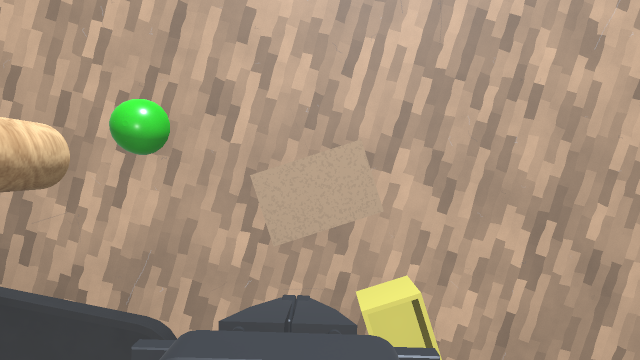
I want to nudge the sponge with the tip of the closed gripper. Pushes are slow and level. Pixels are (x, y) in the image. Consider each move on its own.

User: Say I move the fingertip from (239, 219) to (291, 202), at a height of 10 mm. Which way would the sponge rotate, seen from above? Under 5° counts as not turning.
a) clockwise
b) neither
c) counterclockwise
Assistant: b

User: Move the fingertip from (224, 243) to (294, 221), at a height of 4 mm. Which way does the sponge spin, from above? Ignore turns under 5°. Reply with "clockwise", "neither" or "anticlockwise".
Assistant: anticlockwise

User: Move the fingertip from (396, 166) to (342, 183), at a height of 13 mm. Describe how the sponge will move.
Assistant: It slides along with almost no turn.
